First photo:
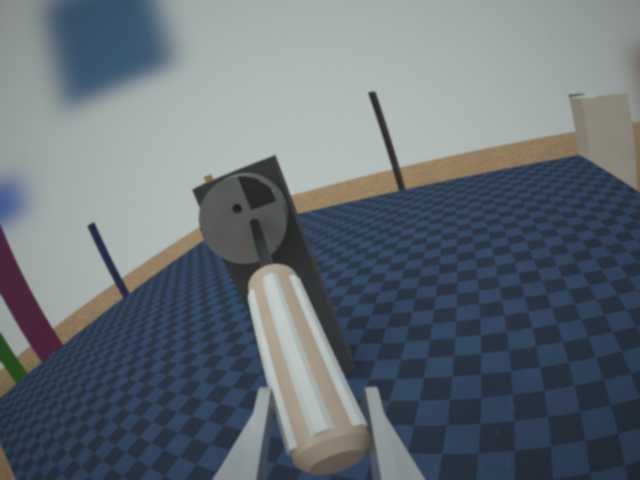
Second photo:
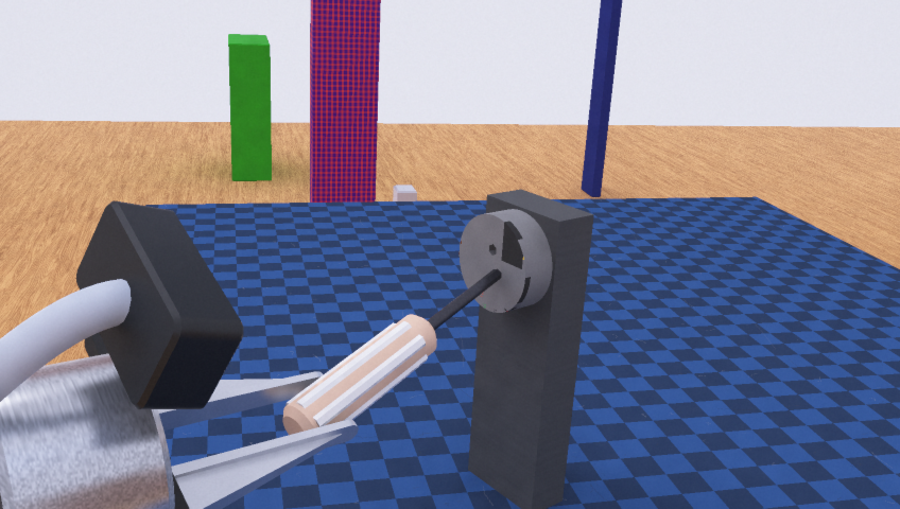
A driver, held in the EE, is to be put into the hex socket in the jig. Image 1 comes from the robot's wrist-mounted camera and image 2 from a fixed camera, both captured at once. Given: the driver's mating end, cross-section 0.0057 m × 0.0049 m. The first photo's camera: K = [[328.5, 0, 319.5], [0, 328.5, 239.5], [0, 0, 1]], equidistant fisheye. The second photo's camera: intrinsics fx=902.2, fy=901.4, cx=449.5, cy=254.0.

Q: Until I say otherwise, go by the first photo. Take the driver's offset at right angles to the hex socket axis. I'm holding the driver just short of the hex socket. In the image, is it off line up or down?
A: down
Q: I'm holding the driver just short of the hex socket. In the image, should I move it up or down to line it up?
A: up
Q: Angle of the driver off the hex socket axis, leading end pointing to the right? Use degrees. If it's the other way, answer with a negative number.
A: -14.9
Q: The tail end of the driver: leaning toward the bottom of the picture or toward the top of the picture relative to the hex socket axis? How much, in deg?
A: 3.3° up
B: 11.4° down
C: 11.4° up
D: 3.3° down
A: B
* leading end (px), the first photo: (254, 222)
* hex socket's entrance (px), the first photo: (237, 208)
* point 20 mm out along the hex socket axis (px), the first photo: (229, 218)
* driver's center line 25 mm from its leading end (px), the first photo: (260, 245)
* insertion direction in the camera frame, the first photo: [-0.05, -0.31, 0.95]
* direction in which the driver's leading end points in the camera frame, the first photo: [-0.30, -0.48, 0.82]
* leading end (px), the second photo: (497, 273)
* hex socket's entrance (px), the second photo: (492, 249)
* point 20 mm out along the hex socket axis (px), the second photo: (461, 256)
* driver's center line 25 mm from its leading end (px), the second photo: (465, 298)
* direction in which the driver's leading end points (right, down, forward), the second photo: [0.64, -0.46, 0.61]
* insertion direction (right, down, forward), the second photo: [0.78, -0.17, 0.60]
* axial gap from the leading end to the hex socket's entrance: 1.0 mm
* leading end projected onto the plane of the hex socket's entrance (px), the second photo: (499, 272)
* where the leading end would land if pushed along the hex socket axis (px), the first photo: (254, 222)
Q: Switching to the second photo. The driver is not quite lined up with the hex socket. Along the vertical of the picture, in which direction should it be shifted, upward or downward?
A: Upward
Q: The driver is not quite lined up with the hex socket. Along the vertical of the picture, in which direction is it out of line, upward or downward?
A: Downward
